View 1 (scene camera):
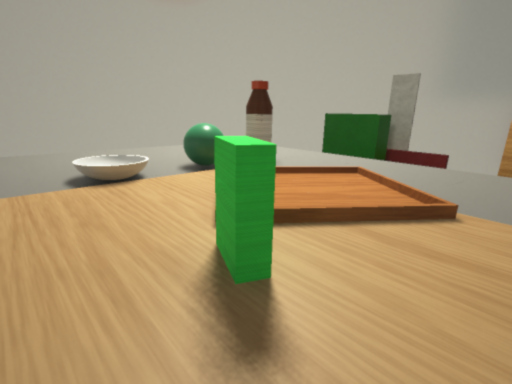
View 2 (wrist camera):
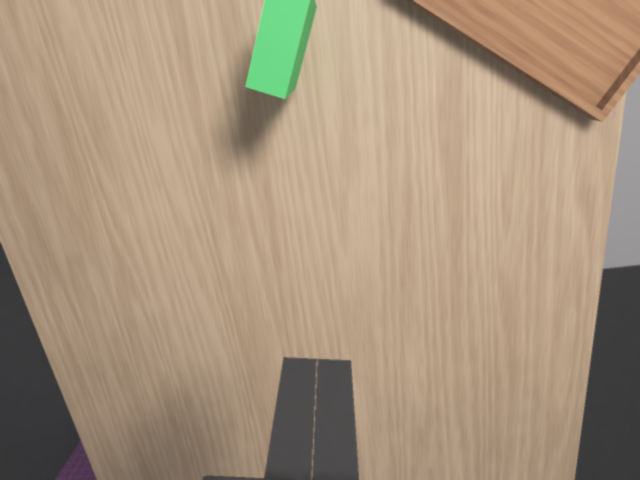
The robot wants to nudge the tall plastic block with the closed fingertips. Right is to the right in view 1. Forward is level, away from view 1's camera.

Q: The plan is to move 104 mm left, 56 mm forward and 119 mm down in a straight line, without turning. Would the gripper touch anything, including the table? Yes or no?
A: No
